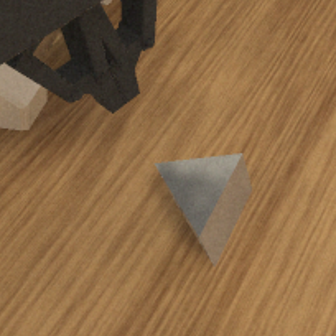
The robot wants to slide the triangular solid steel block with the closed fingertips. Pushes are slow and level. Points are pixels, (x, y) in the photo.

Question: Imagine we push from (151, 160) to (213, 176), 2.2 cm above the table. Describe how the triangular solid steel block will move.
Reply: It slides, and turns clockwise by about 15° (seen from above).

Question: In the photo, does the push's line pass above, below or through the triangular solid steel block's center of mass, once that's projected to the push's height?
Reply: Above it
